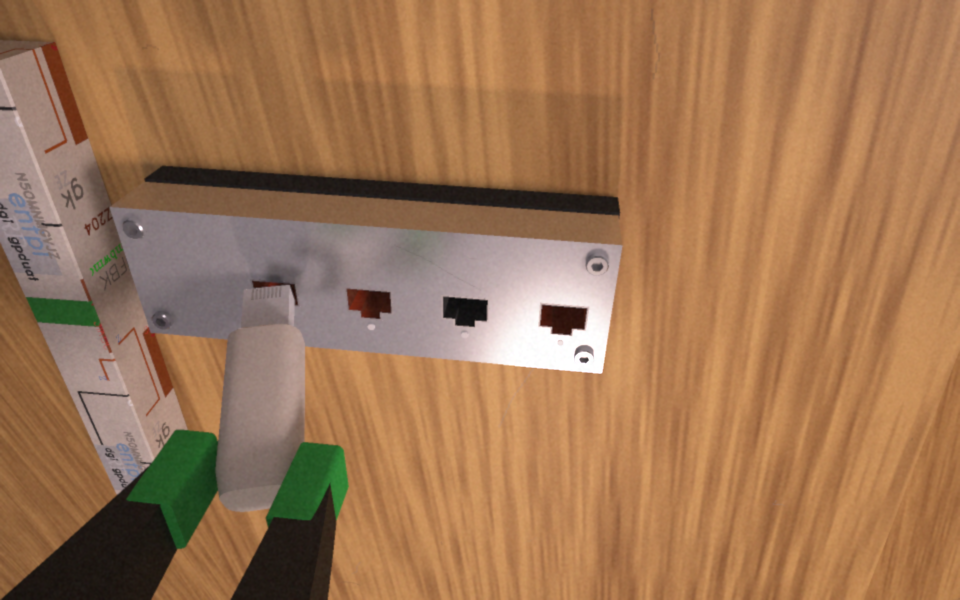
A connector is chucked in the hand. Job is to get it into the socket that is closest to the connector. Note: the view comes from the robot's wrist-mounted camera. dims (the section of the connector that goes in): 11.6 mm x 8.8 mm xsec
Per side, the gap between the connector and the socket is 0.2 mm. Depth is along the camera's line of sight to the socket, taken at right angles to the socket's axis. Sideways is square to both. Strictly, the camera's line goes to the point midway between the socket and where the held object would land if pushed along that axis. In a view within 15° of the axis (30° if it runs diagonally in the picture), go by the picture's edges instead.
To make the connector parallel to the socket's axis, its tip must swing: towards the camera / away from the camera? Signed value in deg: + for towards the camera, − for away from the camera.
-6
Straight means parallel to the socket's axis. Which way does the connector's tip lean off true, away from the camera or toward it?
Toward
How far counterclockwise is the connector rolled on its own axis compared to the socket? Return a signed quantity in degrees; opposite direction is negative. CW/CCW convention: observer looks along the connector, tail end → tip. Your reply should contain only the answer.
0
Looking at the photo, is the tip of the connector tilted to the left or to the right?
To the left.
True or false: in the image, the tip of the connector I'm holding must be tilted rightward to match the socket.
True
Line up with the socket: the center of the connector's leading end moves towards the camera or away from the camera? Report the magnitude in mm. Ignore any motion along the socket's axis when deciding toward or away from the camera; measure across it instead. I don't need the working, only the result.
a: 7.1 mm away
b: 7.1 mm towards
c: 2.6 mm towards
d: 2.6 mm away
d
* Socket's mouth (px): x=275, y=293
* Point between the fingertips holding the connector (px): x=263, y=458
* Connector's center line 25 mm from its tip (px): x=265, y=374
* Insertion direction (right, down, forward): [0.11, -0.55, 0.83]
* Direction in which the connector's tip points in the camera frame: [-0.16, -0.79, 0.59]
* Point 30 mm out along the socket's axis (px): x=227, y=361
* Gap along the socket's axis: 4.7 mm
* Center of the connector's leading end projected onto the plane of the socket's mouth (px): x=276, y=285
